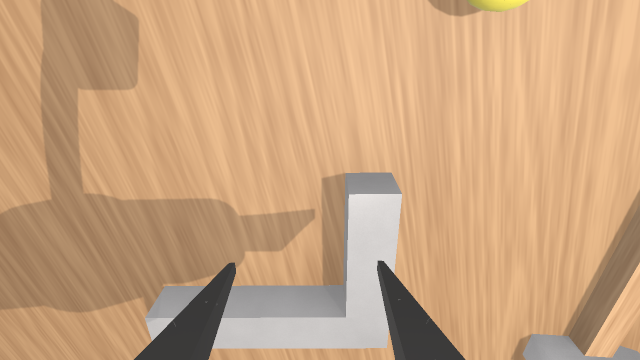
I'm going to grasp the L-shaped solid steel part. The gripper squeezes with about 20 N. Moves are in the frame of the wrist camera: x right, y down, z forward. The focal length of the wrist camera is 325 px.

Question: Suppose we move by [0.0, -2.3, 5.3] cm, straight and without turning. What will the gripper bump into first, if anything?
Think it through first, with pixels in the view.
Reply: Path of the gripper's tip: [306, 265] to [310, 207]
Height above the table: 6.6 cm to 0.8 cm
After 3.6 cm, a finger hits the L-shaped solid steel part at [368, 221].
Answer: The L-shaped solid steel part
